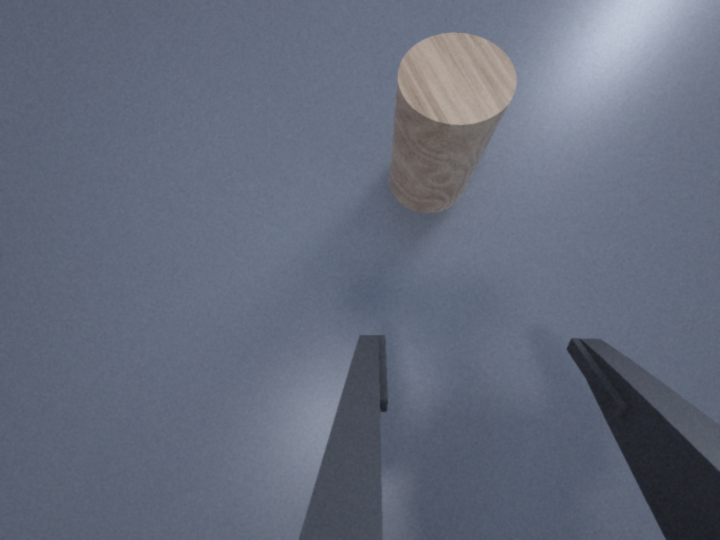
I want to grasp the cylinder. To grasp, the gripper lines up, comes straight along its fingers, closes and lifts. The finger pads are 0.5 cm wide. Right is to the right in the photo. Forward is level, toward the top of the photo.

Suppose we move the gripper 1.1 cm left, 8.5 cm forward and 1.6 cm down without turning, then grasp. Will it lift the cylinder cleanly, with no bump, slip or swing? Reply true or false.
true

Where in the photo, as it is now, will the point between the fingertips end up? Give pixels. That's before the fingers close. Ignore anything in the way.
(421, 156)
